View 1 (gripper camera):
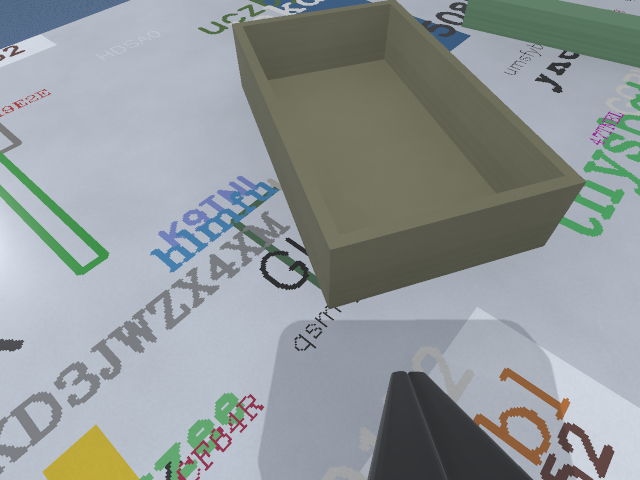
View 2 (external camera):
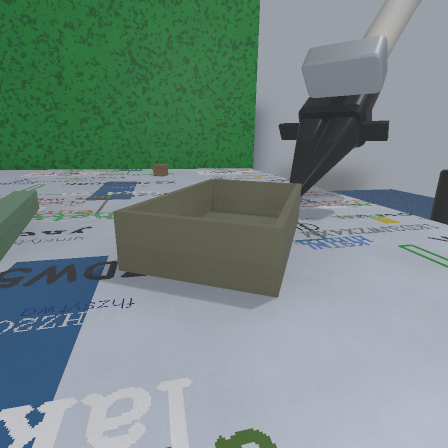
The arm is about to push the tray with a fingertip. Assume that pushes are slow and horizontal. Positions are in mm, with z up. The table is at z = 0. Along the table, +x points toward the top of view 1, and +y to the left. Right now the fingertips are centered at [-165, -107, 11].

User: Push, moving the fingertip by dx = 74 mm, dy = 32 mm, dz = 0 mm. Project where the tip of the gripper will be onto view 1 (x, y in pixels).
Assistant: [289, 175]

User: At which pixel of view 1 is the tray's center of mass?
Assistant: [367, 131]

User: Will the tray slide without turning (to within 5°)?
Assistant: No.
